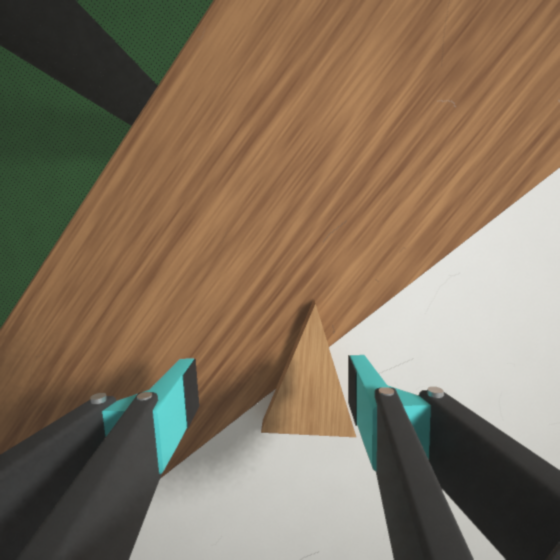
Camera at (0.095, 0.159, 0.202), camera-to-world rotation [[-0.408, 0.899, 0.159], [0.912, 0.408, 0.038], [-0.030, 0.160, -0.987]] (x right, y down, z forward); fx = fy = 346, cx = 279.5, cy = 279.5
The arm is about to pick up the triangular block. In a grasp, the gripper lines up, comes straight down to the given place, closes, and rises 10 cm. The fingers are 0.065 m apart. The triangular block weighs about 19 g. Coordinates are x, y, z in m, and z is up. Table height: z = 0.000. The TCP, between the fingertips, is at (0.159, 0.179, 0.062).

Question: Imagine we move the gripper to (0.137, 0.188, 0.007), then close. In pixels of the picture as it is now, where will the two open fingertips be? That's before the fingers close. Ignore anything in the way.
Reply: (250, 313) and (363, 310)

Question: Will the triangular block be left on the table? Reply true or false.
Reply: false

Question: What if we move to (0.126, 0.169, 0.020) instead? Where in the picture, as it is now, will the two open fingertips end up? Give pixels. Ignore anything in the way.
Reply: (222, 288) and (344, 284)

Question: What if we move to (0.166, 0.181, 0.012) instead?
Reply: (218, 355) and (330, 352)
